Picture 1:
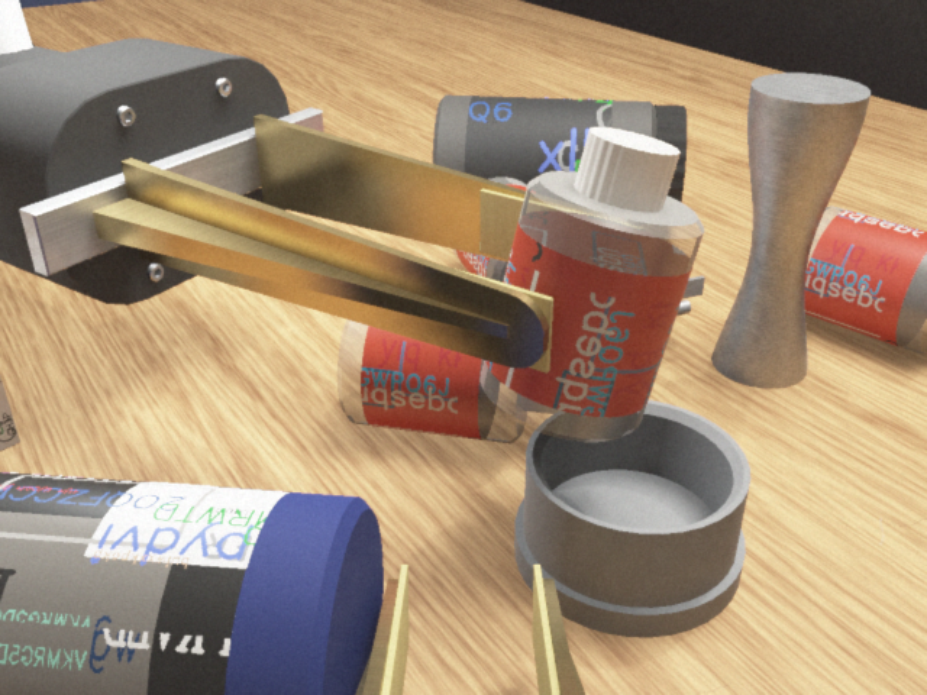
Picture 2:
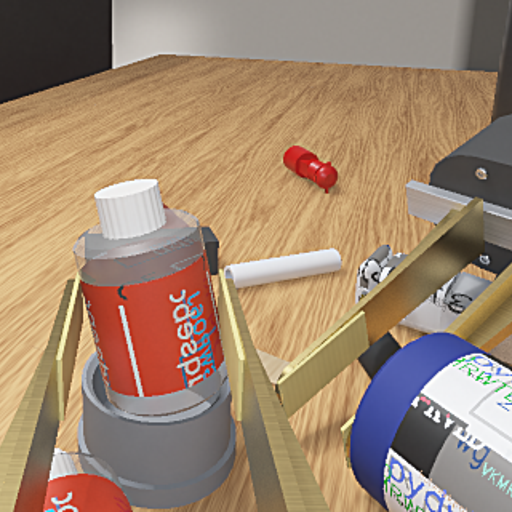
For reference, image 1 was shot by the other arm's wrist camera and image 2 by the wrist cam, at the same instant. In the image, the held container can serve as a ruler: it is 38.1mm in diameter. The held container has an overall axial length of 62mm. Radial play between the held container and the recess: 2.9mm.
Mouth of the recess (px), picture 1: (636, 459)
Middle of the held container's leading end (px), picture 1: (558, 402)
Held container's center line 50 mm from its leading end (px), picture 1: (618, 195)
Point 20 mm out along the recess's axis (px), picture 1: (645, 385)
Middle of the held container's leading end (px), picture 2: (168, 382)
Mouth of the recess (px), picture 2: (156, 373)
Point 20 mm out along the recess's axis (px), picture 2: (157, 320)
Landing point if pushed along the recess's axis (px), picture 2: (168, 411)
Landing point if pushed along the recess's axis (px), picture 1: (556, 438)

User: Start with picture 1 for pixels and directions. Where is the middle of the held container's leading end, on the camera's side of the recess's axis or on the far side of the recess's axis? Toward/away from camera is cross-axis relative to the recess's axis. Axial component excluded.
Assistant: Far side

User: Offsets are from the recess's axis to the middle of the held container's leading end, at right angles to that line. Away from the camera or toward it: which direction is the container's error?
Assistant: Away from the camera.

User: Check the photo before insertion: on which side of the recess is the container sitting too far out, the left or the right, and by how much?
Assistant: The left, 18.8 mm

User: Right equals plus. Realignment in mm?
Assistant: 18.8 mm

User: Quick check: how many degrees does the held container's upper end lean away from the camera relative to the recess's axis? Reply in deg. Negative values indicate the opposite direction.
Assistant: +8

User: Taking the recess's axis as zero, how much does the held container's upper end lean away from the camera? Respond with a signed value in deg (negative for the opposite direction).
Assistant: +8

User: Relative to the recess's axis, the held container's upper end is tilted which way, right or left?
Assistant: Right
